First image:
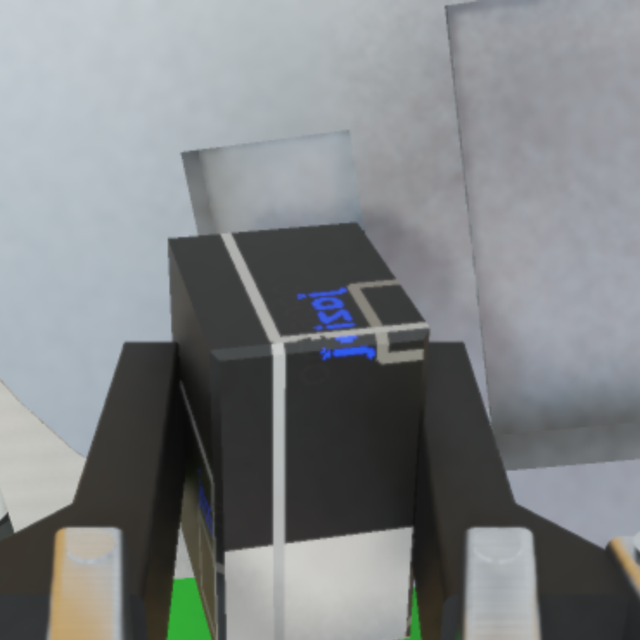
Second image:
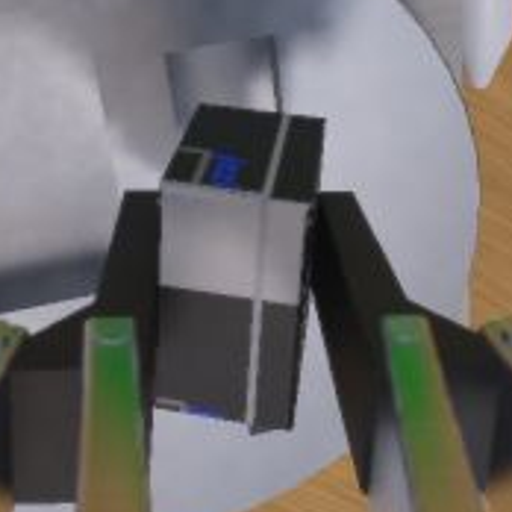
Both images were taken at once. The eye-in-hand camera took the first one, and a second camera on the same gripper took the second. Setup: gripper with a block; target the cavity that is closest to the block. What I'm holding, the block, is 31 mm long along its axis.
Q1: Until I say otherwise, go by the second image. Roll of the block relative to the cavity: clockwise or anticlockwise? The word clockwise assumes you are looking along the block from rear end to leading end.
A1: clockwise
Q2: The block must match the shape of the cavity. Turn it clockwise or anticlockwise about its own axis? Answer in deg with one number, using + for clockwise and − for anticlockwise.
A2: -9.7
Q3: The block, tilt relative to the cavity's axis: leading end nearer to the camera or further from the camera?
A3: further
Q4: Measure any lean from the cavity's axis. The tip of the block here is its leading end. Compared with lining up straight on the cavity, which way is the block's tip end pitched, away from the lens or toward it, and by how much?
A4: Away from the lens, 7.2°
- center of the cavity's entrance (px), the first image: [289, 280]
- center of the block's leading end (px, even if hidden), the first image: [263, 378]
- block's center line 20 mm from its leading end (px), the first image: [297, 458]
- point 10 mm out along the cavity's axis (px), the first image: [282, 307]
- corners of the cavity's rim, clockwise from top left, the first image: [180, 152], [349, 129], [389, 398], [235, 413]
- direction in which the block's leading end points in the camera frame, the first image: [-0.23, -0.50, 0.84]
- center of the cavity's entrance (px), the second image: [231, 130]
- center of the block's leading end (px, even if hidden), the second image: [256, 208]
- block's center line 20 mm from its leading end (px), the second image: [238, 272]
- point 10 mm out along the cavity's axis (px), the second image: [238, 153]
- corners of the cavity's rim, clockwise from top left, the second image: [163, 53], [274, 34], [293, 200], [190, 220]
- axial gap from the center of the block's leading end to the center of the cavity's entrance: 31.2 mm
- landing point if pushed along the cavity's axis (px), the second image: [232, 129]
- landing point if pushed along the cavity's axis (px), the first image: [287, 282]
